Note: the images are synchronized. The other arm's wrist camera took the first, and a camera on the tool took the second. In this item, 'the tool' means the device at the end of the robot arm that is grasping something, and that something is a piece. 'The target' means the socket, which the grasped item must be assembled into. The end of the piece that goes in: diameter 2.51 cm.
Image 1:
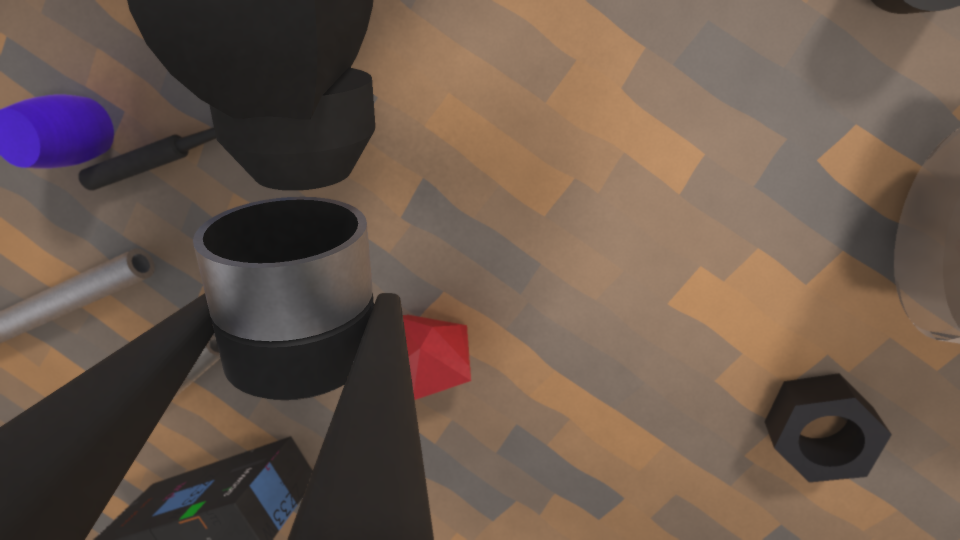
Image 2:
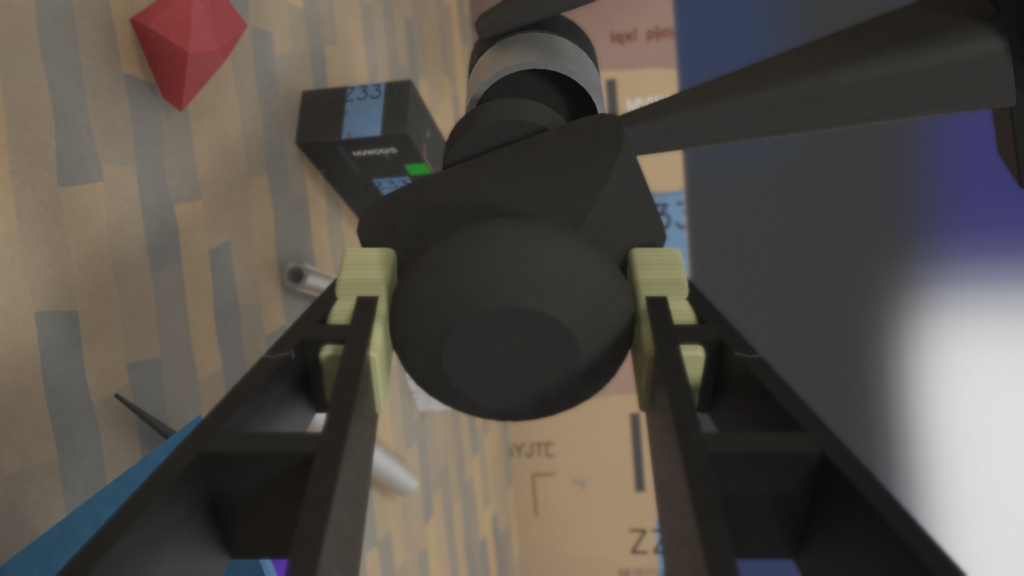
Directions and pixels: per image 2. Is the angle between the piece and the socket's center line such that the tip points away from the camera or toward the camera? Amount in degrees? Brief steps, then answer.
If it were straight, the piece would be seen about 29° from end-on
It's seen about 29° from end-on
Its tail end leans 29 - 29 = 0°
Final answer: 0°
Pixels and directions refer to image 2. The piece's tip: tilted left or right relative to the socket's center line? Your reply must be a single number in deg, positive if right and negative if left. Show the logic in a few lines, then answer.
Tip at (511, 140)
50 mm back along its center line: (511, 304)
If it were straight, that would be at (511, 305)
The difference has a component of 0.2 px right
At about 6.7 px/mm, that's 0.2 / 6.7 = 0.0 mm
Its tail end leans asin(0.0 / 50) = 0° that way
Final answer: 0
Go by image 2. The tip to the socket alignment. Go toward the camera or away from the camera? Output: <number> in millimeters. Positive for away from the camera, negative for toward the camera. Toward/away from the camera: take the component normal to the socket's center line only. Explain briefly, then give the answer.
Image 2: tip at (511, 140), socket at (535, 128)
Image 1: tip at (303, 173), socket at (282, 228)
Let g be the gap along the axis, d the offset away from image 2's camera, and s the offset to the right in image 2
s ≈ -4.6 mm
In image 2 it looks 2.0 mm out along the axis: 0.48 g + 0.88 d + 0.02 s = 2.0
In image 1 it looks 8.7 mm out along the axis: 0.91 g + 0.26 d - 0.31 s = 8.7
Solving: g = 8.7 mm, d = -2.3 mm
Final answer: 2.3
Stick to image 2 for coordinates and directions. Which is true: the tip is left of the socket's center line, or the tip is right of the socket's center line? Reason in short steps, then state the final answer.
Tip at (511, 140), socket at (535, 128)
Gap along the axis ≈ 8.6 mm
Pushed straight in, it lands at (511, 118)
Its miss has a component of 23.5 px left
Scale that way ≈ 5.07 px/mm
Offset = 23.5 / 5.07 = 4.6 mm
Final answer: left
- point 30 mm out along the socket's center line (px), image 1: (253, 42)
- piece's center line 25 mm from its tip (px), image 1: (282, 14)
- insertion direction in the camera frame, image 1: [-0.01, 0.88, 0.48]
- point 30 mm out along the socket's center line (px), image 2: (538, 211)
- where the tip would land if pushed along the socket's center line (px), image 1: (309, 219)
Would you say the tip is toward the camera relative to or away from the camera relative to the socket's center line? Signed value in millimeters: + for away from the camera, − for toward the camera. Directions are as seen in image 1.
2.2
